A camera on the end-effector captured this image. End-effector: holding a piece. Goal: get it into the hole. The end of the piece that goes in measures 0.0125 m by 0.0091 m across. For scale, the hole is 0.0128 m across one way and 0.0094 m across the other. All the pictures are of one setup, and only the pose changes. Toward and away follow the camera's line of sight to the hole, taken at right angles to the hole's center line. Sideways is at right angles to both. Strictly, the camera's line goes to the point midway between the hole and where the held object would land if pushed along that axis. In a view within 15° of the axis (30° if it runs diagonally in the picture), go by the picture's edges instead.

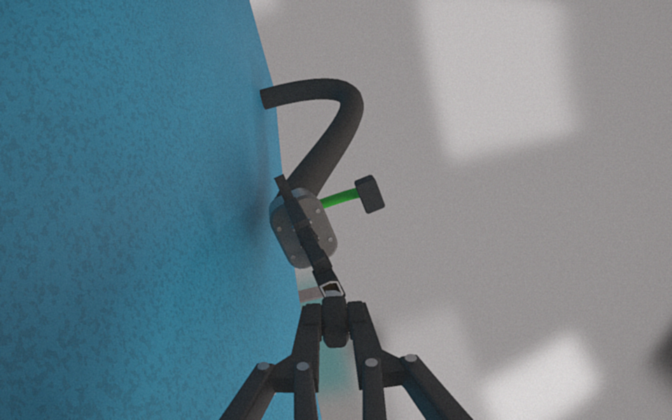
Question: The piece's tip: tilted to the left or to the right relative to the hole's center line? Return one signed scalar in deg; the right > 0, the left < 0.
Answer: 12.0
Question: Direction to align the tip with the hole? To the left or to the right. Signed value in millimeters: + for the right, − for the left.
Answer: 1
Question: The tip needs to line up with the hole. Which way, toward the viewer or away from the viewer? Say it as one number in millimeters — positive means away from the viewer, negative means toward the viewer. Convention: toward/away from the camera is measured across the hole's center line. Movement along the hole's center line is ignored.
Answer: 2
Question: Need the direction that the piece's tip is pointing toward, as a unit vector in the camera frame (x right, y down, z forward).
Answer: [-0.03, -0.23, 0.97]

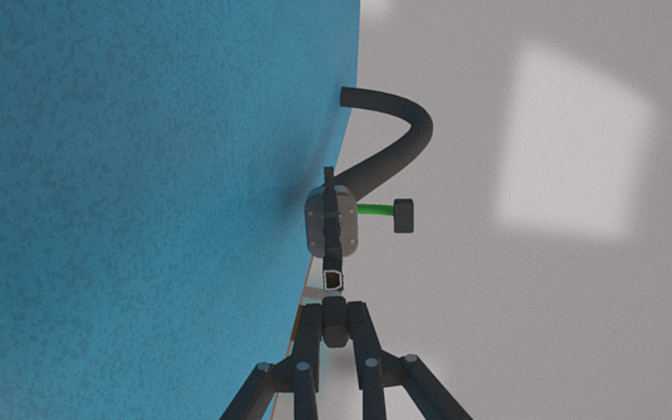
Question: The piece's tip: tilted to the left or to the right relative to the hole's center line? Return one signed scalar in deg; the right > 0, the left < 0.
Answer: 0.0
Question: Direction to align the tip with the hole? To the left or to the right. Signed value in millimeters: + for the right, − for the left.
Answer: 0
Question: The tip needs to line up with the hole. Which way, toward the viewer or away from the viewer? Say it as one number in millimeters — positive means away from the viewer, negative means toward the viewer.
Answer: 0
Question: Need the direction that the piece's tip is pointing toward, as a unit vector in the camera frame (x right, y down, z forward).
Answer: [-0.03, -0.23, 0.97]

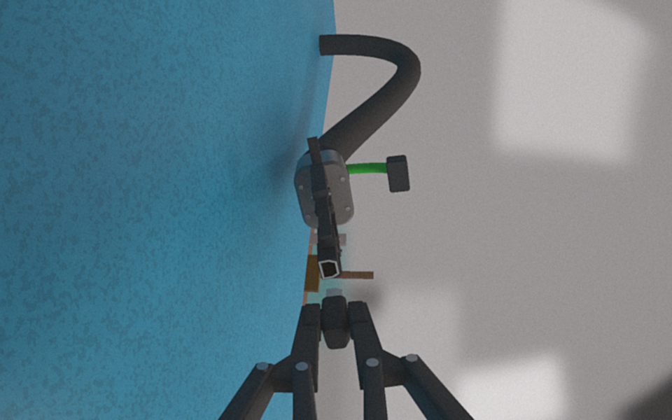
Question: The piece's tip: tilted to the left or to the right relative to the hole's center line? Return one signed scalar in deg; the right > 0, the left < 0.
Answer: 3.8
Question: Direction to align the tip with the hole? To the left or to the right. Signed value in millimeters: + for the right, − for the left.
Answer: -2
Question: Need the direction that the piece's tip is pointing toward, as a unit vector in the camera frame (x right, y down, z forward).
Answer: [0.00, -0.34, 0.94]

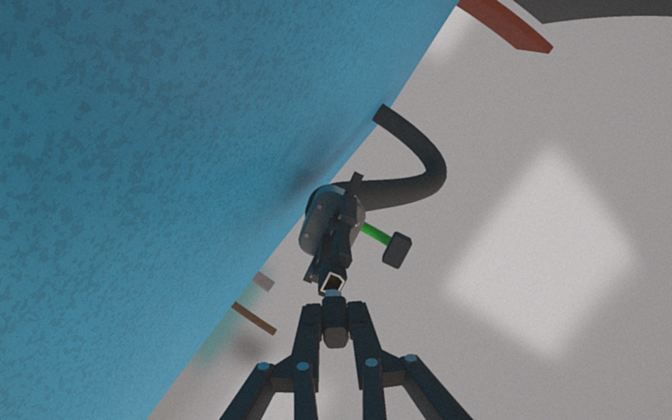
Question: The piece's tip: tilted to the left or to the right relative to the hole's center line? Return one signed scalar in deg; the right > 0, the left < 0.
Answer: 0.1
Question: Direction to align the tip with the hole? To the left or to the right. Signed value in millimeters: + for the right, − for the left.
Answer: 0
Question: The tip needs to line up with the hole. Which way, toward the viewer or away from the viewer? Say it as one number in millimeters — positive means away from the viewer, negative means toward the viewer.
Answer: 0
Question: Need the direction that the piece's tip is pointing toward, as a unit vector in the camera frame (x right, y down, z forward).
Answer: [-0.03, -0.27, 0.96]

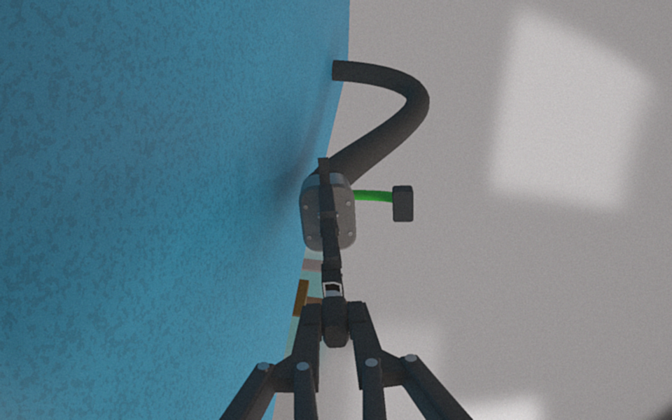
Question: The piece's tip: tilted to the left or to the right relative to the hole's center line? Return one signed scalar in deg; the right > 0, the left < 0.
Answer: 1.1
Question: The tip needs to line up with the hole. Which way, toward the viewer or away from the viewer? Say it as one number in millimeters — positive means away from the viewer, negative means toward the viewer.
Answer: 5
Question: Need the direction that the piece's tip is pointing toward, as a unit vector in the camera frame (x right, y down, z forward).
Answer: [-0.03, -0.23, 0.97]

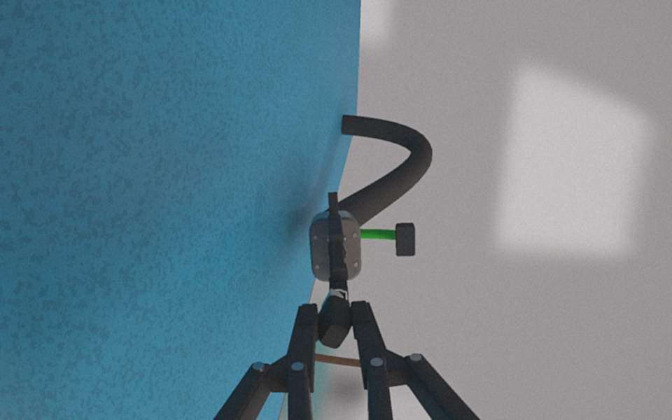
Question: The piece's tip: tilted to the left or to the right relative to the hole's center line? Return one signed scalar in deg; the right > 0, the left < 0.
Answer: 0.4
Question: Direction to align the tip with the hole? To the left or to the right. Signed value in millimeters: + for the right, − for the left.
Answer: 4
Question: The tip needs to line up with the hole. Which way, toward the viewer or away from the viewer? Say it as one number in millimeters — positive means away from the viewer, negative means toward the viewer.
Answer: 13
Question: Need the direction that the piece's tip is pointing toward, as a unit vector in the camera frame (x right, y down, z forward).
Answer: [-0.03, -0.23, 0.97]

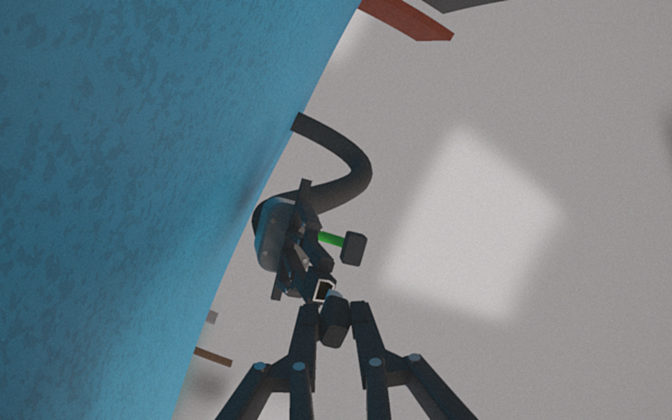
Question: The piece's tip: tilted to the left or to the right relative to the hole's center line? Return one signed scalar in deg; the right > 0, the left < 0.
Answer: 17.4
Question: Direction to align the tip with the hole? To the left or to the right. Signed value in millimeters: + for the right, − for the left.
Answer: -1
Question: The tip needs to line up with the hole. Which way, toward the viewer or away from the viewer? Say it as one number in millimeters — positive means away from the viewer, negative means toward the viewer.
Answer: -1
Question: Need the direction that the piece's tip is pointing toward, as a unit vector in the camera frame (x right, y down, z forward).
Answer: [-0.03, -0.23, 0.97]

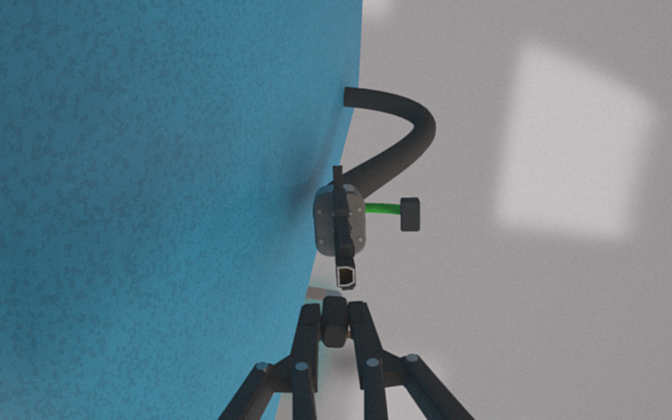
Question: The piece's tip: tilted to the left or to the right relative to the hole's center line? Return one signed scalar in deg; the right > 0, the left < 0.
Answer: 0.1
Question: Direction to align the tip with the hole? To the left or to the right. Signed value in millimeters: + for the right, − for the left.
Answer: 9
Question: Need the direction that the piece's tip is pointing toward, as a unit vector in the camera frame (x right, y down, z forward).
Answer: [-0.03, -0.23, 0.97]
